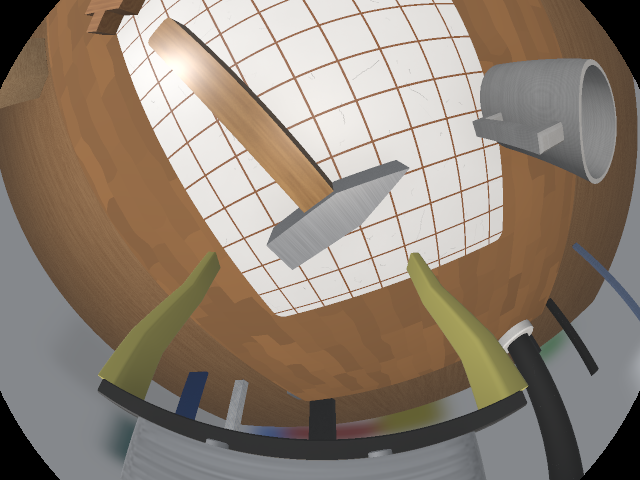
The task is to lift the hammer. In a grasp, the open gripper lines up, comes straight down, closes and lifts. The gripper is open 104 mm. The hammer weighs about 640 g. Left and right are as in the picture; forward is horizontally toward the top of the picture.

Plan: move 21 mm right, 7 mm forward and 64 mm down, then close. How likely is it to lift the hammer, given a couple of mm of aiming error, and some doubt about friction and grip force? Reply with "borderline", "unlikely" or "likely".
borderline
